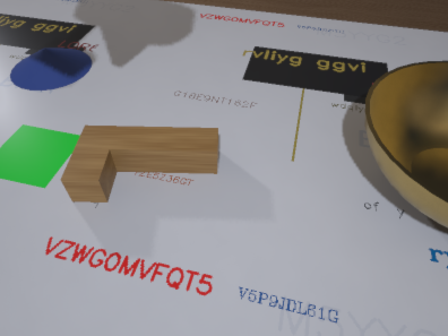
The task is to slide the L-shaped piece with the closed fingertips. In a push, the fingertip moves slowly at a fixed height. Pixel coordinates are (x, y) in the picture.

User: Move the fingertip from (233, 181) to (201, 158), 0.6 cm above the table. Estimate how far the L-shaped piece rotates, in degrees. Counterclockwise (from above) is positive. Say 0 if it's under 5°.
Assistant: 15
